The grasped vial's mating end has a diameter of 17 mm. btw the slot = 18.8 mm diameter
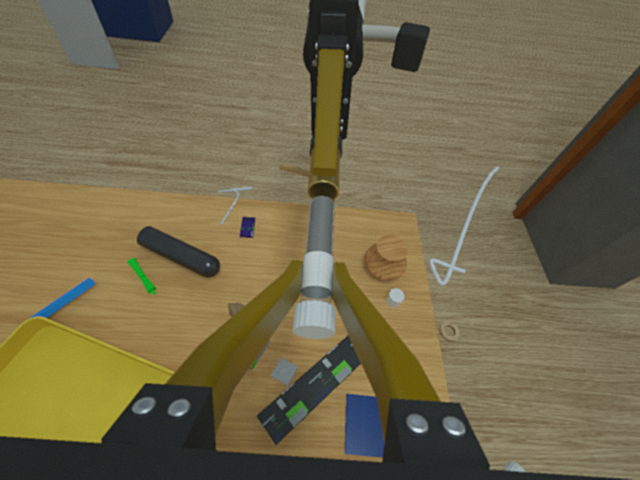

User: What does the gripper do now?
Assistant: It's lined up and straight, so slide it straight in.
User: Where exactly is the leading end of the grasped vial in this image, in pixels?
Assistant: (322, 204)
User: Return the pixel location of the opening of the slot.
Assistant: (323, 192)
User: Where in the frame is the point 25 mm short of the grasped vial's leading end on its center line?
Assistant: (320, 235)
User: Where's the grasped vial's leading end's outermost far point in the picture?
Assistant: (321, 211)
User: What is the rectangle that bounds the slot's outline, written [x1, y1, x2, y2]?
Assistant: [309, 182, 337, 201]
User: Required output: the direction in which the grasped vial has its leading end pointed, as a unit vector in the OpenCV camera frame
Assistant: [0.06, -0.83, 0.56]
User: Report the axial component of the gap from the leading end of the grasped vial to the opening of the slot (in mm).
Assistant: 9
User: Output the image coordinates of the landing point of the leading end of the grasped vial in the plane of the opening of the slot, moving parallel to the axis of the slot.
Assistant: (323, 193)
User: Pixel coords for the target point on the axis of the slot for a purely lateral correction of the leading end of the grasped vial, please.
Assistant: (322, 203)
